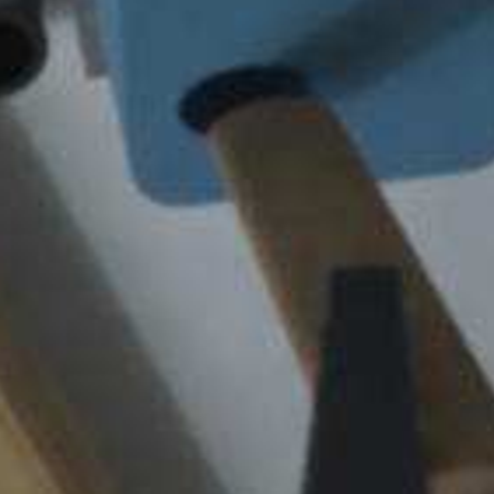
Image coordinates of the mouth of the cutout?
(252, 103)
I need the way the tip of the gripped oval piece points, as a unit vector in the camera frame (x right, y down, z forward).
[-0.23, -0.22, 0.95]
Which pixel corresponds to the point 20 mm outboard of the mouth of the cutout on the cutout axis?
(282, 190)
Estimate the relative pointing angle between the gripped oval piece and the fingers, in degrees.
14°
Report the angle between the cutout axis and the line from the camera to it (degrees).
29°
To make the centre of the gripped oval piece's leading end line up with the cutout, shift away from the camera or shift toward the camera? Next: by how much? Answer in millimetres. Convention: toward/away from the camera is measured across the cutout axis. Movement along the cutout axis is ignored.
toward, 0.5 mm
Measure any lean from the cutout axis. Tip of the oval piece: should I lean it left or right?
Right.
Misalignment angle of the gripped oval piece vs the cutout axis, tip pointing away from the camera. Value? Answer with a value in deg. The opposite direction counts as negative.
6
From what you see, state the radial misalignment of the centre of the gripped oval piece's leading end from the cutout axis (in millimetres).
1.4 mm
